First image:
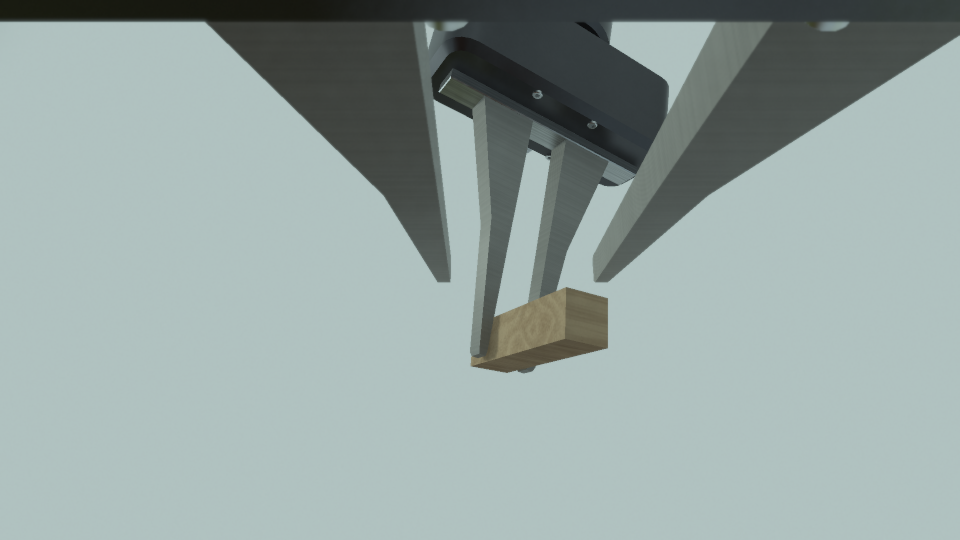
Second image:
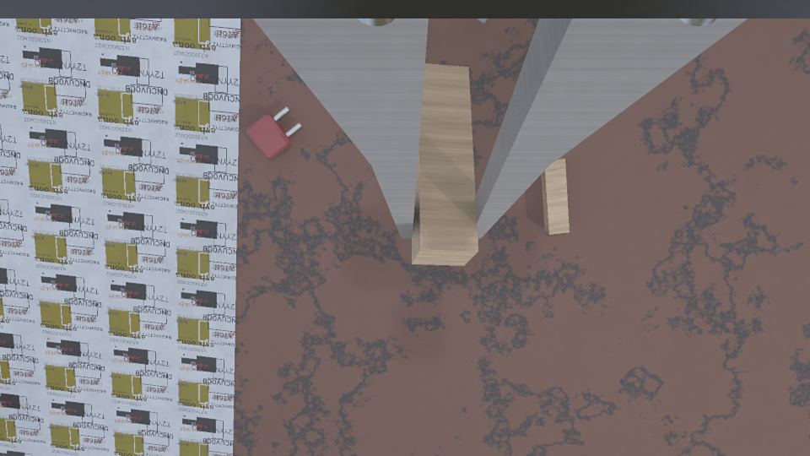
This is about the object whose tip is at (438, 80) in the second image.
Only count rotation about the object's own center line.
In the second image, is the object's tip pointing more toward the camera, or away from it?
Away
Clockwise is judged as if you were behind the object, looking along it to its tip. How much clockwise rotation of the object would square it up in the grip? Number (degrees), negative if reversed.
-7
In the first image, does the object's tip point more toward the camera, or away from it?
Toward
